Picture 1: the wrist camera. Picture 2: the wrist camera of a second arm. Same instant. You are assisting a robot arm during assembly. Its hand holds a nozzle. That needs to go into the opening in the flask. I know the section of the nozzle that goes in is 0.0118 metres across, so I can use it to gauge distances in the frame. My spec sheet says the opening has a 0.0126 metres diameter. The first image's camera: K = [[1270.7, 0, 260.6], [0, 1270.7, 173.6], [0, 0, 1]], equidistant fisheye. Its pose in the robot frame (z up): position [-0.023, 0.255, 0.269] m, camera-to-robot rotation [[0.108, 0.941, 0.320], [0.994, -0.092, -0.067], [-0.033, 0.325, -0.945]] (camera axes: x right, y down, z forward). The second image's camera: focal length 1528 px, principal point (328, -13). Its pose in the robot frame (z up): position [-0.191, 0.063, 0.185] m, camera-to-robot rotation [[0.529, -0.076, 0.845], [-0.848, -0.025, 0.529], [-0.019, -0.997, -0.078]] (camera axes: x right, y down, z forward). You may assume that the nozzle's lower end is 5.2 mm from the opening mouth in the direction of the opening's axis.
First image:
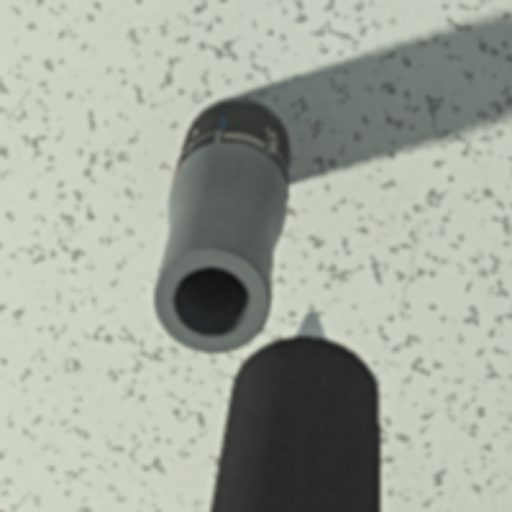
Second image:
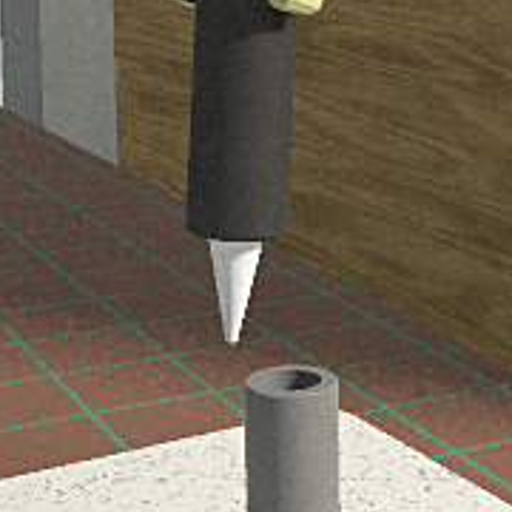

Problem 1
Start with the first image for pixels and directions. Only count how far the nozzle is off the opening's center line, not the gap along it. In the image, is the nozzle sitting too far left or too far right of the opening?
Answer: Right
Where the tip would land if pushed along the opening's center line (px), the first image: (311, 304)
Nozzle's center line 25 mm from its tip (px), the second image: (236, 222)
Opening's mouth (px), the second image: (290, 380)
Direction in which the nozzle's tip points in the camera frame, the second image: [-0.05, 1.00, 0.05]
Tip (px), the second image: (231, 340)
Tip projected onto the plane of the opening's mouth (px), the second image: (231, 365)
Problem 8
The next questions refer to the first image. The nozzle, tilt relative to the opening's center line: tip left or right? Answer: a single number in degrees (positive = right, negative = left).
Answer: 2
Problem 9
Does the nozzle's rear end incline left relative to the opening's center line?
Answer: Yes
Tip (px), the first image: (311, 318)
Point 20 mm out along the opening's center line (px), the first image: (202, 358)
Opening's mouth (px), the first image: (211, 302)
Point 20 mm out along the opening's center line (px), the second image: (288, 283)
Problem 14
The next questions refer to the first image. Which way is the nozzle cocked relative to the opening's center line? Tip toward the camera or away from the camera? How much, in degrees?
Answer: 4 degrees toward
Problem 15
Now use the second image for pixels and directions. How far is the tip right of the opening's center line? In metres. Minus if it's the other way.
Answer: -0.0121
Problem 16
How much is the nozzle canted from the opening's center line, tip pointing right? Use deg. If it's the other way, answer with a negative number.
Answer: -4
